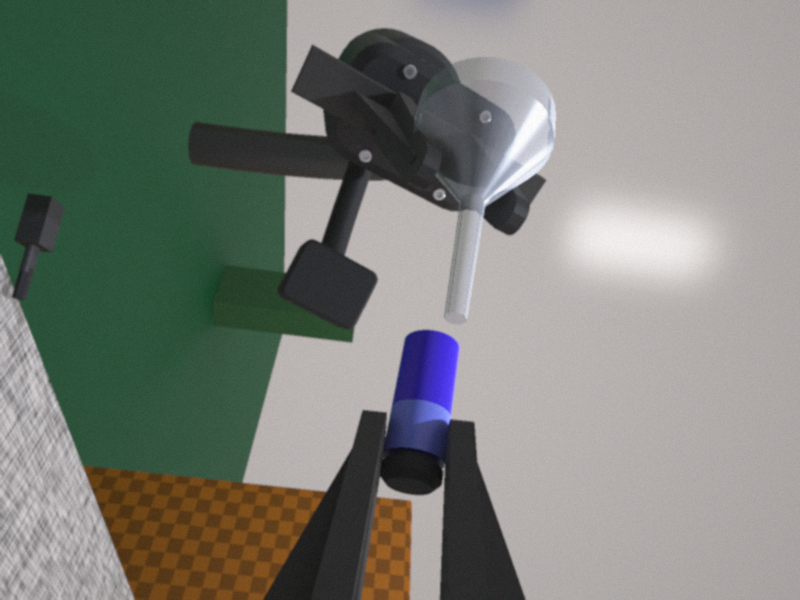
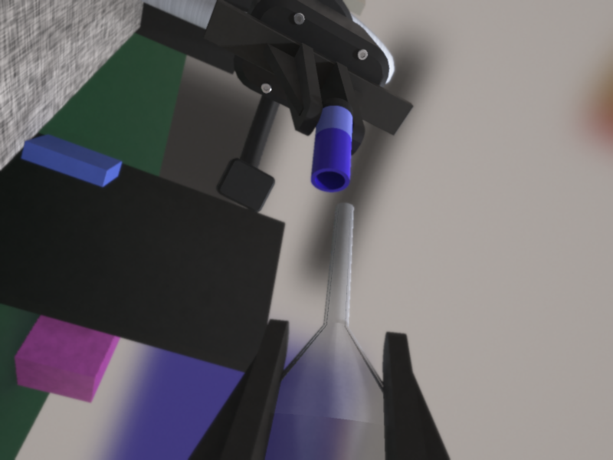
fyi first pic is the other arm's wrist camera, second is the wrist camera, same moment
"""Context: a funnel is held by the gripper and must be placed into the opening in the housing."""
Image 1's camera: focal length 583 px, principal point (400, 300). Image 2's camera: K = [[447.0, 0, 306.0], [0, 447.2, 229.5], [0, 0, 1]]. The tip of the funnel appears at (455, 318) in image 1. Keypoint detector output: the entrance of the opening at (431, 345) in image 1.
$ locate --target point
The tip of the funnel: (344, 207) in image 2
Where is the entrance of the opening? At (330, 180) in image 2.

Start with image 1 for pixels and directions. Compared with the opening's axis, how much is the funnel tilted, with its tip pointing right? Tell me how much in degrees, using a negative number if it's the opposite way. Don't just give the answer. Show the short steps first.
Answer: Tip at (455, 318)
50 mm back along its center line: (477, 168)
If it were straight, that would be at (474, 176)
The difference has a component of 1.8 px right
At about 3.53 px/mm, that's 1.8 / 3.53 = 0.5 mm
Its rear end leans asin(0.5 / 50) = 1° that way, so its tip points left
So: -1
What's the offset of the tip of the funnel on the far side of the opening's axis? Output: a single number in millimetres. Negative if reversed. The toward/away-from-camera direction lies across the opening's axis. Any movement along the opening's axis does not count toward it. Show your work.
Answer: Image 1: tip at (455, 318), opening at (431, 345)
Image 2: tip at (344, 207), opening at (330, 180)
Let g be the gap along the axis, d the offset away from image 1's camera, and s the offset to the right in image 1
s ≈ 4.5 mm
In image 1 it looks 7.2 mm out along the axis: 0.85 g - 0.52 d + 0.01 s = 7.2
In image 2 it looks 5.1 mm across the axis (right is positive): 0.45 d + 0.89 s = 5.1
Solving: g = 9.9 mm, d = 2.4 mm
So: 2.4
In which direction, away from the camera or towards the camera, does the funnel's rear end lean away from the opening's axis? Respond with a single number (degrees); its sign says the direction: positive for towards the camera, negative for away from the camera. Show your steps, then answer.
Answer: Tip at (455, 318)
50 mm back along its center line: (477, 168)
If it were straight, that would be at (474, 176)
The difference has a component of 8.3 px towards the camera
At about 2.71 px/mm, that's 8.3 / 2.71 = 3.1 mm
Its rear end leans asin(3.1 / 50) = 4° that way, so its tip points away from the camera
So: 4
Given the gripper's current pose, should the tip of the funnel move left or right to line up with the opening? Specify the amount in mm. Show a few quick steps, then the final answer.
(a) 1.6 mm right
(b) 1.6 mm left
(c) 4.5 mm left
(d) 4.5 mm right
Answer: Tip at (455, 318), opening at (431, 345)
Gap along the axis ≈ 9.9 mm
Pushed straight in, it lands at (450, 353)
Its miss has a component of 19.8 px right
Scale that way ≈ 4.44 px/mm
Offset = 19.8 / 4.44 = 4.5 mm
So: c
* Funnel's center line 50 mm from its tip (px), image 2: (332, 375)
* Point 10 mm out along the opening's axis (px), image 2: (328, 206)
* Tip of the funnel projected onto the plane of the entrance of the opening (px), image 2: (346, 181)
